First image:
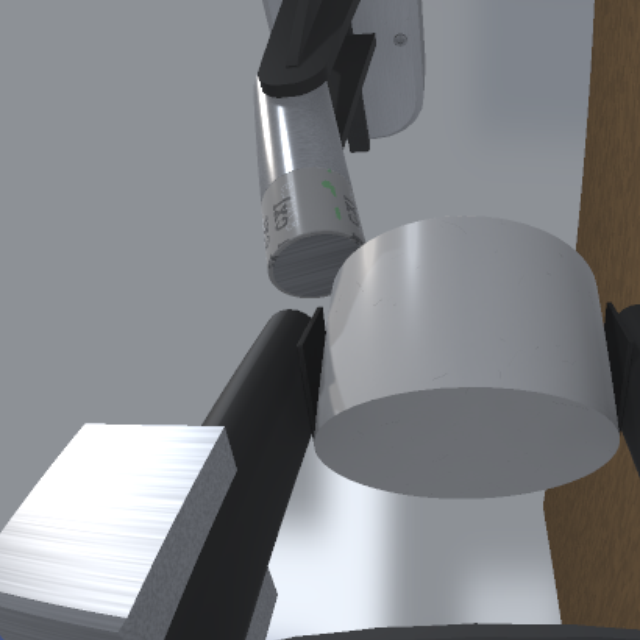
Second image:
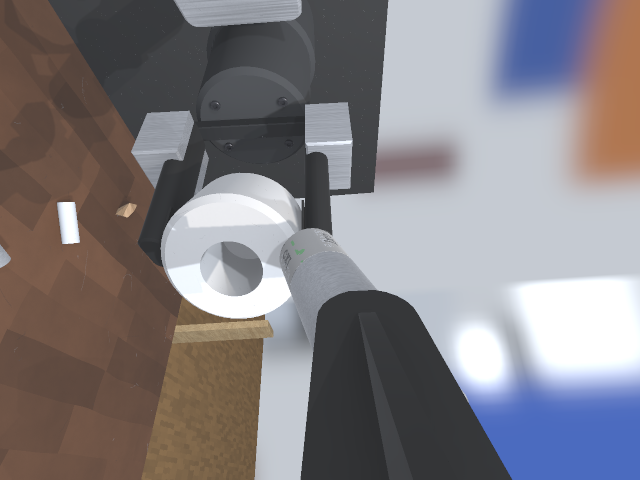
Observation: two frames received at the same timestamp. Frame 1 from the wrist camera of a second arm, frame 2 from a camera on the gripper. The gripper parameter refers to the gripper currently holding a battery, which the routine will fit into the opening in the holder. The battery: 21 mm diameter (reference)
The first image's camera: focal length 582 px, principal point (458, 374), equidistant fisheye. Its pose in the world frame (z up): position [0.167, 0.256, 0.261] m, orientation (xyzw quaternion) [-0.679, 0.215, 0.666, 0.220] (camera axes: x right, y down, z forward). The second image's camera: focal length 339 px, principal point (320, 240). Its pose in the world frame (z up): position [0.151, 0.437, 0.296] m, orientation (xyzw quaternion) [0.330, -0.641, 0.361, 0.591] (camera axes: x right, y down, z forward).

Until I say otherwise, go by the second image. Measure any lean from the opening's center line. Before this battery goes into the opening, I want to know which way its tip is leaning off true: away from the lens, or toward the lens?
Away from the lens
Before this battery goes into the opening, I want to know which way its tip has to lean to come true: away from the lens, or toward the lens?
Toward the lens
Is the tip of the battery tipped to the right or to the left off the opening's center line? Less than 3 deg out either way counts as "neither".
left
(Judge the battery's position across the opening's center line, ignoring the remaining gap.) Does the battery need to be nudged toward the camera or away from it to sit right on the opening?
Away from it
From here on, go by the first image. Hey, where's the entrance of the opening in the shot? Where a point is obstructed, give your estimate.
(464, 304)
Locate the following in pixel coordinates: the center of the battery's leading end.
(319, 267)
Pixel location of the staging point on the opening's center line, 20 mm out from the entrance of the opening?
(463, 232)
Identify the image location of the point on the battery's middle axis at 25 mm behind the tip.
(305, 187)
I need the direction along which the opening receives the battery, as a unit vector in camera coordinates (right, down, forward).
[0.01, 0.88, -0.48]
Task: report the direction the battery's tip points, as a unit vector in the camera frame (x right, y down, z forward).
[0.28, 0.85, -0.45]
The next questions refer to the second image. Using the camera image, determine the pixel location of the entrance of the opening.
(231, 269)
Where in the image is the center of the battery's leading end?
(309, 256)
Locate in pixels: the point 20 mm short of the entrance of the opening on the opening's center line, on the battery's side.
(216, 300)
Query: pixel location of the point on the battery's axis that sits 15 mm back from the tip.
(321, 276)
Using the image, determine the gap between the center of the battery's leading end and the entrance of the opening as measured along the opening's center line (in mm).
5.4
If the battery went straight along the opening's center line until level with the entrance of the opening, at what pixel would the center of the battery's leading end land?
(309, 249)
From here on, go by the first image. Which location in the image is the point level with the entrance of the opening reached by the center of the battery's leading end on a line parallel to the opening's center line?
(315, 288)
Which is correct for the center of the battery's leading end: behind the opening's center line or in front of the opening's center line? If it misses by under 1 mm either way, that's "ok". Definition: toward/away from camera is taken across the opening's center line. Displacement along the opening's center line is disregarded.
in front
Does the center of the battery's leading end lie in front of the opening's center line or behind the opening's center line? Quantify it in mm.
2.3 mm in front
